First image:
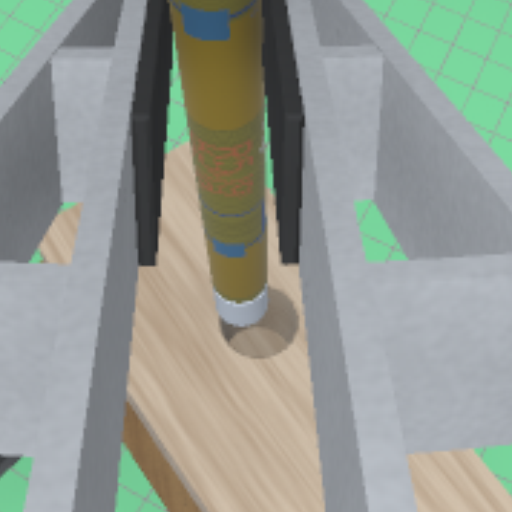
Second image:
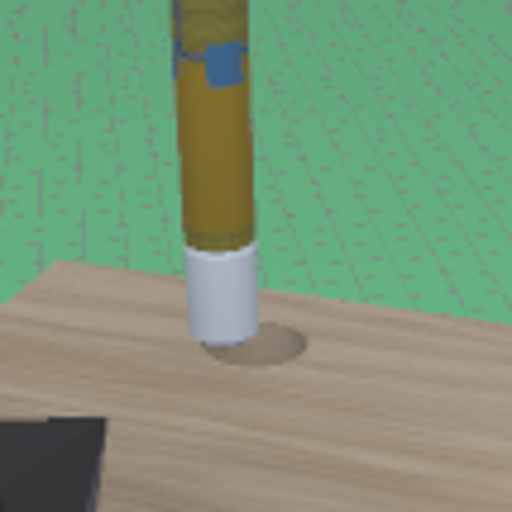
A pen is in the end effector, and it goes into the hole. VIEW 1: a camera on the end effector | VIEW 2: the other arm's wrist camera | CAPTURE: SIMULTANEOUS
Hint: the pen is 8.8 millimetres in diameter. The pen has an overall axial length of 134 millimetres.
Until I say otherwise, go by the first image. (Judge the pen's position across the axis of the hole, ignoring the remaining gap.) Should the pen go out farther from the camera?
No
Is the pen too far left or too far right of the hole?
left
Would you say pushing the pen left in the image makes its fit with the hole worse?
Yes
